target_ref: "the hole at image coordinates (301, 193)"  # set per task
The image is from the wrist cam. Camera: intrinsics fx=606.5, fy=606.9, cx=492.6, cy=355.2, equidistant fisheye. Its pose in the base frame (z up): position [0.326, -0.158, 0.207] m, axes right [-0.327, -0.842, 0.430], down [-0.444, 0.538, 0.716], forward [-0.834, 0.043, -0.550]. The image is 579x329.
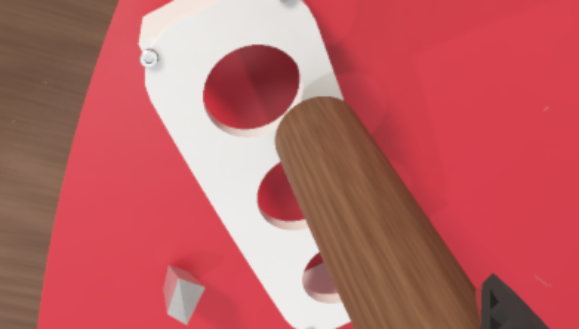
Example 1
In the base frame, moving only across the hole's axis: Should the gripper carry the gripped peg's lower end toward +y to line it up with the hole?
yes

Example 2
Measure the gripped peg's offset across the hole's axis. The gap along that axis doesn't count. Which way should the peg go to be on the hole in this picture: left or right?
left

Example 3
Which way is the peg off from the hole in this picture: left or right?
right

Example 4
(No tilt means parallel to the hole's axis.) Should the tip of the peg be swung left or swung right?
It should be swung right.

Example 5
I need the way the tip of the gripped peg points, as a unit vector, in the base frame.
[0.03, 0.02, -1.00]

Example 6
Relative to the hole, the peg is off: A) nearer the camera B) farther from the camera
A

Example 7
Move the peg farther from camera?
Yes

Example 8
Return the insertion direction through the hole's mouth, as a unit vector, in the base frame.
[0.00, 0.00, -1.00]

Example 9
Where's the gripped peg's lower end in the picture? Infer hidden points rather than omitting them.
[317, 135]

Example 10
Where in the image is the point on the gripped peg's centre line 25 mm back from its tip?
[340, 177]

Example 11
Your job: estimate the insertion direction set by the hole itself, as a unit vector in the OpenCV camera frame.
[-0.43, -0.72, 0.55]

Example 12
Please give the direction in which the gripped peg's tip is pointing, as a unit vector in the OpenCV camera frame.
[-0.46, -0.72, 0.53]

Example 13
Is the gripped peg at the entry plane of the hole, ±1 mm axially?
no

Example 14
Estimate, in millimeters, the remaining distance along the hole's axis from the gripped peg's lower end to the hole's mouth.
7.9 mm

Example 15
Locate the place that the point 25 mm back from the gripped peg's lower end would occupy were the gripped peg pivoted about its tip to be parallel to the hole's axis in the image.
[337, 176]

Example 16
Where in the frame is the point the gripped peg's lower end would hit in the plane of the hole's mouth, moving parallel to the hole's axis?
[312, 124]
